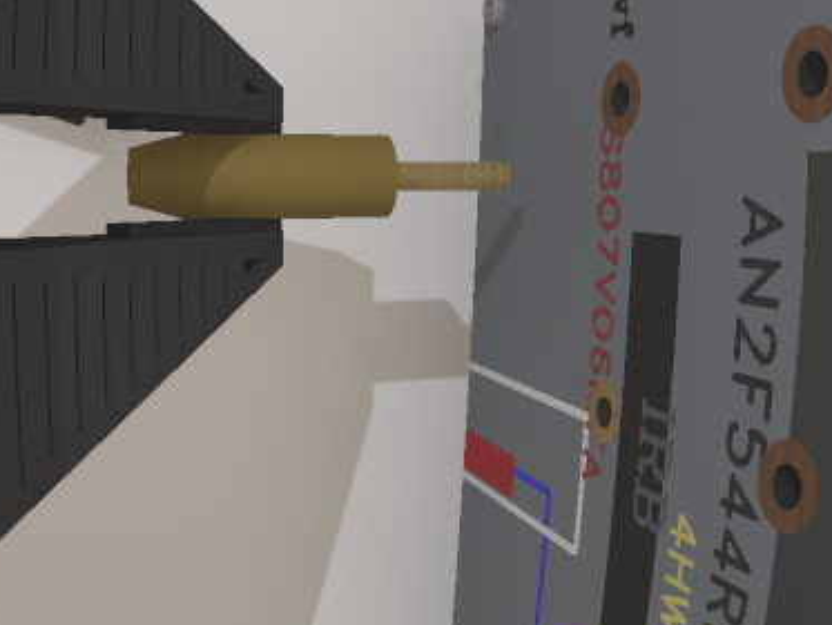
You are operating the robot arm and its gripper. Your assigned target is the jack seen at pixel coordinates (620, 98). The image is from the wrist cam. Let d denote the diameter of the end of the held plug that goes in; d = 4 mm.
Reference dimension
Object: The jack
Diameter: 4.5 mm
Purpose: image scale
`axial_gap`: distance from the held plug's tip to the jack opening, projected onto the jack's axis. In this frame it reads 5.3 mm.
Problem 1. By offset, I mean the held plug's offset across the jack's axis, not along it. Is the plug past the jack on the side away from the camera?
Yes
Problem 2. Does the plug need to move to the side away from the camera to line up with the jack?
No
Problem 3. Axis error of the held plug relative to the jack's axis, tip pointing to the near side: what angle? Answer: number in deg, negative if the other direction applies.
0
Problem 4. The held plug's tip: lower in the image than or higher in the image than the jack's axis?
Lower
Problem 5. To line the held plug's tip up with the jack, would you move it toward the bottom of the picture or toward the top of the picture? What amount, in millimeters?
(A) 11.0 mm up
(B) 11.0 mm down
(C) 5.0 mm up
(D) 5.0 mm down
A
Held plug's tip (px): [509, 176]
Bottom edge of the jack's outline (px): [619, 117]
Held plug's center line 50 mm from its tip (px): [142, 176]
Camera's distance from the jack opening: 12.7 cm
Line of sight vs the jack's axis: 59 degrees
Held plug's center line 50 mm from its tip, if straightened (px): [143, 158]
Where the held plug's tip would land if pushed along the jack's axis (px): [543, 178]
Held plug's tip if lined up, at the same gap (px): [582, 95]
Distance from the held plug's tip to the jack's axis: 22.6 mm
